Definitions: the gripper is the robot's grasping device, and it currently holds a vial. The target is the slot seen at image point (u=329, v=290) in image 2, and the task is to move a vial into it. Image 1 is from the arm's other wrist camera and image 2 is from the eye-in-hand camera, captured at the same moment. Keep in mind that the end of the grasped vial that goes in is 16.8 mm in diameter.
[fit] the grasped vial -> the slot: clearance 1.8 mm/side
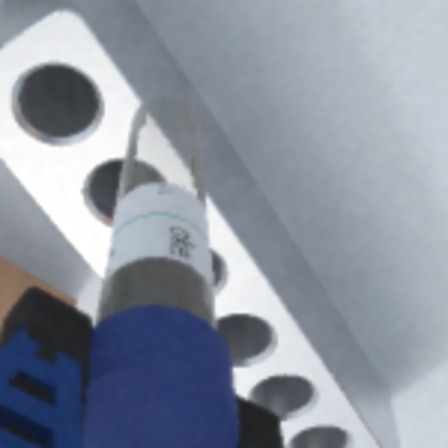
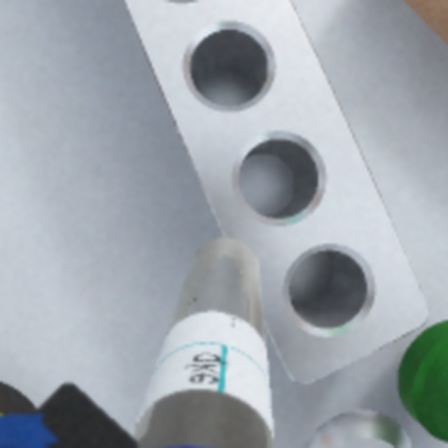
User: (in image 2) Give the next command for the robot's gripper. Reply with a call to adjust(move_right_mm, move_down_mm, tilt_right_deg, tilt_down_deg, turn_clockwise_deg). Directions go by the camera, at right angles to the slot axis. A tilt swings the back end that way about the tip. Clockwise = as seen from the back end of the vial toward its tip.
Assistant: adjust(26.7, 6.1, 3, -10, 0)
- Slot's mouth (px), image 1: [56, 105]
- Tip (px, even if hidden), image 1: [165, 128]
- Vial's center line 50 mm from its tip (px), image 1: [161, 218]
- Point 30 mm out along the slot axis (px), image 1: [33, 169]
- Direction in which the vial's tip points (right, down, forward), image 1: [0.04, -0.40, 0.91]
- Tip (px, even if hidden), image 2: [224, 270]
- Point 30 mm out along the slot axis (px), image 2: [357, 309]
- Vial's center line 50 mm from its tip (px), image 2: [214, 353]
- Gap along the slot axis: 6 mm
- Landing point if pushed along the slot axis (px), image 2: [224, 268]
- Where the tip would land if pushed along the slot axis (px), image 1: [166, 115]
